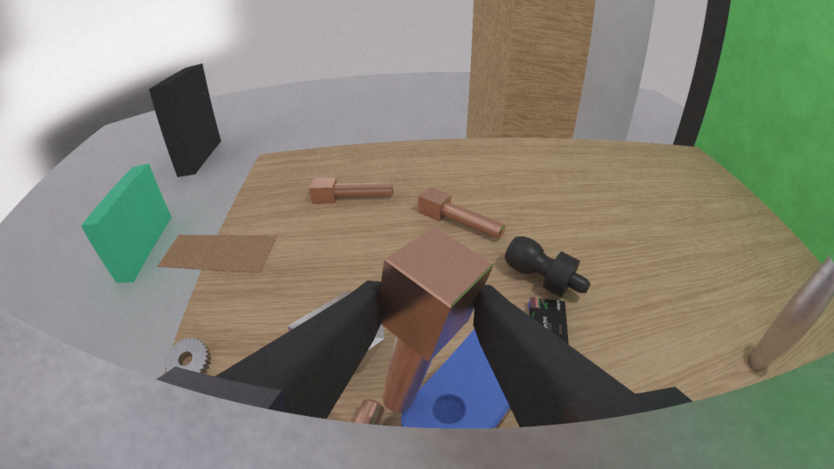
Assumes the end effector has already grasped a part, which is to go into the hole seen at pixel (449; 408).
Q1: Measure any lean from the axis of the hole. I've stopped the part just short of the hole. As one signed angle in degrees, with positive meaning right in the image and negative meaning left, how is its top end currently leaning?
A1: 9.8°

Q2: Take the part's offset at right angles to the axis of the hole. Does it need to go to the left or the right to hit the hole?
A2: right

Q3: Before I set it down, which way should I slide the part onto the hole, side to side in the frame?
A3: Right

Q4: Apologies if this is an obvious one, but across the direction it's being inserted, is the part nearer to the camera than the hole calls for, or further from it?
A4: further
